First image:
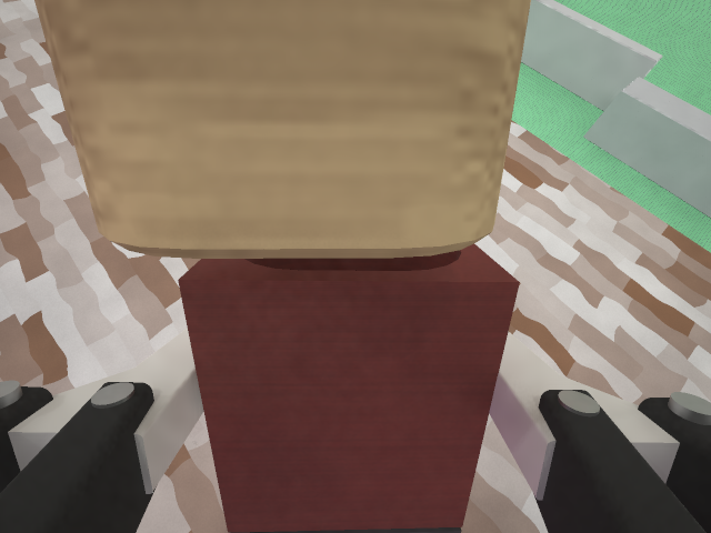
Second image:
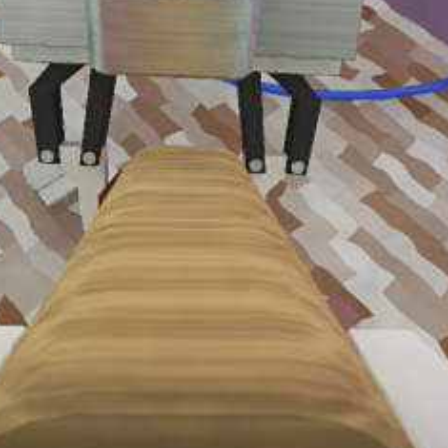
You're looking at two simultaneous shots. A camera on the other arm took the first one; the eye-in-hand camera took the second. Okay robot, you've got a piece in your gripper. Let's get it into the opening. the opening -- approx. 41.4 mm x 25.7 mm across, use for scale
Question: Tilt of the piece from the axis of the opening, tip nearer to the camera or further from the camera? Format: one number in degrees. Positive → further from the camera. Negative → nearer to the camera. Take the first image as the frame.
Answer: -1
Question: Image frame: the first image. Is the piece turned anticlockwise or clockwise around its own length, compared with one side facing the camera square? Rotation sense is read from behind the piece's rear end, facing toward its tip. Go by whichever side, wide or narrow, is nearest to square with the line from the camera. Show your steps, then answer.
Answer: Across its tip, its midline runs from x=139, y=225 to x=470, y=225
Square to the camera, that would run from x=129, y=230 to x=463, y=221
So it's rolled about 6° clockwise
Answer: Clockwise
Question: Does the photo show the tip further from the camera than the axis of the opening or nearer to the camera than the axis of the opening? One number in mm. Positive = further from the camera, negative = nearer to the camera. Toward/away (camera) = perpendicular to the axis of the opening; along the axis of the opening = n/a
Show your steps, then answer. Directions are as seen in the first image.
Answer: The first image: tip at x=308, y=225, opening at x=350, y=244
The second image: tip at x=184, y=183, opening at x=169, y=243
Let g be the gap along the axis, d the offset away from the first image's camera, and s the offset to the right in the first image
s ≈ -6.0 mm
In the first image it looks 2.0 mm out along the axis: 0.95 g + 0.32 d + 0.02 s = 2.0
In the second image it looks -19.9 mm out along the axis: 0.28 g + 0.95 d + 0.16 s = -19.9
Solving: g = 9.9 mm, d = -22.9 mm
Answer: -22.9
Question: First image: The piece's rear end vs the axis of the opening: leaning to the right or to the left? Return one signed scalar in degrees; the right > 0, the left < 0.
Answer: -1
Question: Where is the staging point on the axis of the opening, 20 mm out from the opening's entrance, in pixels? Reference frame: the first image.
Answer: x=352, y=130
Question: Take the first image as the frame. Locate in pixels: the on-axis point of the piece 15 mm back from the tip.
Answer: x=301, y=75
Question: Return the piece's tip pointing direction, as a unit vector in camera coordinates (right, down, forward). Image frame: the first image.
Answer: [-0.01, 0.93, 0.36]
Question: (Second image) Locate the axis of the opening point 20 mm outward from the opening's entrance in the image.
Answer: x=166, y=261
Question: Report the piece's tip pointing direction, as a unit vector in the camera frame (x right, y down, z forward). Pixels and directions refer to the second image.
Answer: [-0.01, -0.28, 0.96]
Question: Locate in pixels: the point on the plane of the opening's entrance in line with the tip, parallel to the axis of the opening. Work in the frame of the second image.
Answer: x=185, y=178
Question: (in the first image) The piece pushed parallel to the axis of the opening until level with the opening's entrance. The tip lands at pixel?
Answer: x=310, y=301
